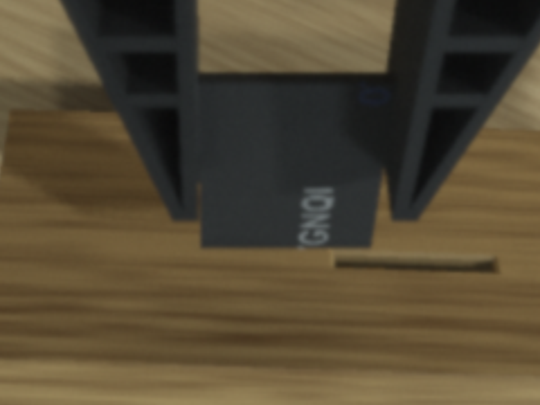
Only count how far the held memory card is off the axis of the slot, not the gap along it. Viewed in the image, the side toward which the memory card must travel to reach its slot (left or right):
Right

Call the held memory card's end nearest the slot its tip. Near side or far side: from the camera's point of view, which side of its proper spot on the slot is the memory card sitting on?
Near side

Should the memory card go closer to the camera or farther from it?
Farther

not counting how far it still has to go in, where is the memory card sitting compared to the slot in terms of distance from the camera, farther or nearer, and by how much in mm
nearer, 9.6 mm

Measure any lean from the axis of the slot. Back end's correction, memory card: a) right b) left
a
